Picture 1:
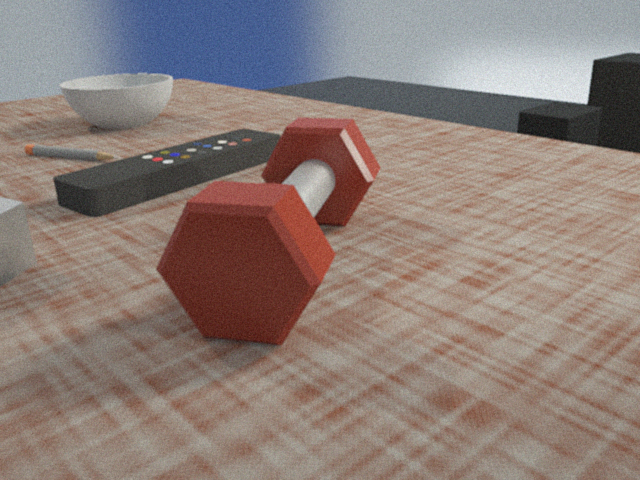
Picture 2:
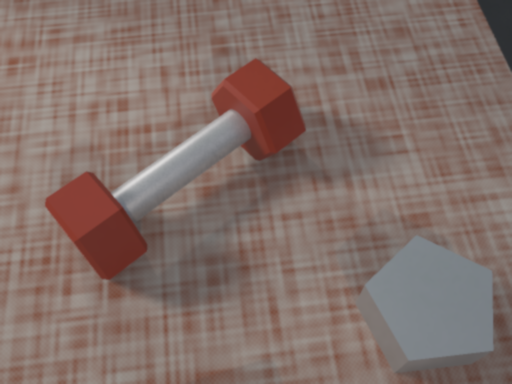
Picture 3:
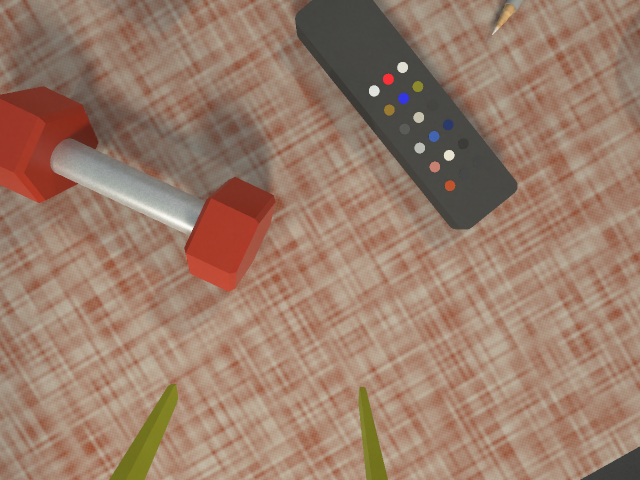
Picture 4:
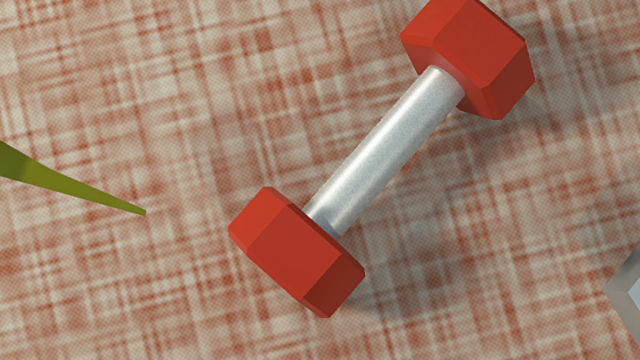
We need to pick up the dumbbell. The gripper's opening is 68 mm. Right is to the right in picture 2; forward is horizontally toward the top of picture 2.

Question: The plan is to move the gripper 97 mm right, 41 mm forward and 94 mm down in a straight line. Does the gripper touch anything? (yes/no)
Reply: yes
